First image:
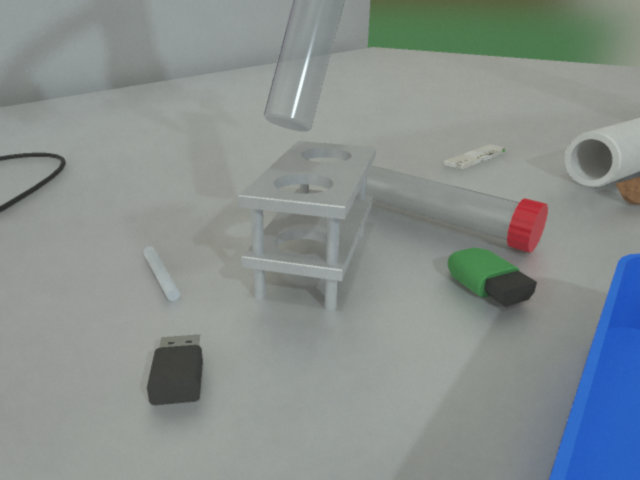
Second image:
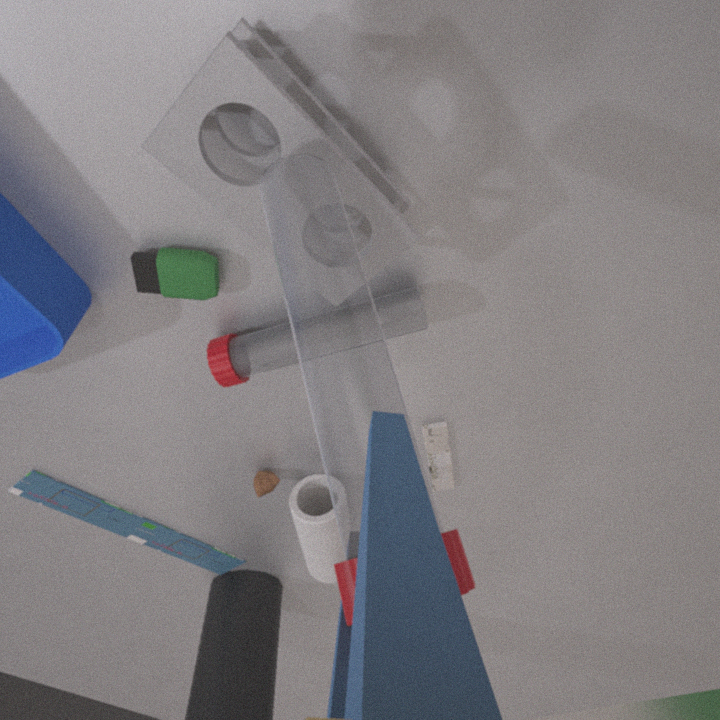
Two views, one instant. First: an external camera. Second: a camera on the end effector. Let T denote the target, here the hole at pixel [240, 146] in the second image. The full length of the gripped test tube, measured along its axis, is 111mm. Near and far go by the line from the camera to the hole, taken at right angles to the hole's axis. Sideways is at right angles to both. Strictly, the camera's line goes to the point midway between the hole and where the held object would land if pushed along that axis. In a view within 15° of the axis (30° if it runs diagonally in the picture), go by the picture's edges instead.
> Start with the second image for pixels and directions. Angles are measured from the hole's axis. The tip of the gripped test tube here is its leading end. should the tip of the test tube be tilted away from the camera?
yes
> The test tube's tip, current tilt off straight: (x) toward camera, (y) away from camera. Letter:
x
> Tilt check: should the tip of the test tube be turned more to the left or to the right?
right
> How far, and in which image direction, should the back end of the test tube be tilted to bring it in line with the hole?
21° to the left
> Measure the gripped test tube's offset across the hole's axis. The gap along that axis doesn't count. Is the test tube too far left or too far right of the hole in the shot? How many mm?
Right, 18 mm
